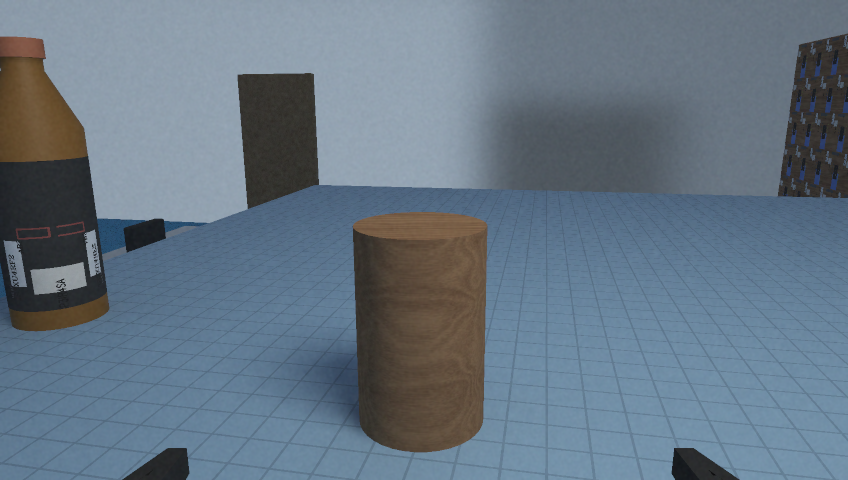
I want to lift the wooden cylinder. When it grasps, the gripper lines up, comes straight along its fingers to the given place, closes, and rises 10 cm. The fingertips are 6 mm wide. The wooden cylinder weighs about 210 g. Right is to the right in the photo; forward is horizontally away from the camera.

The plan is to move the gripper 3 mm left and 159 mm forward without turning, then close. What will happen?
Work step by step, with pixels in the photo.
Open fingertips: (310, 265) and (530, 264)
Their height above the table: 84 mm
Way in: clear.
The fingers overlap it by 30 mm from their tips.
Width at the pads: 64 mm
Once gripped, the pads press on it head-on.
Weight: about 210 g
Center of mass: (420, 324)
The pads can hold that.
Answer: It's held firmly, and lifts cleanly.

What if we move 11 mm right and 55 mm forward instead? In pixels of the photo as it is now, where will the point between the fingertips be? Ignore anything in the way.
(462, 355)
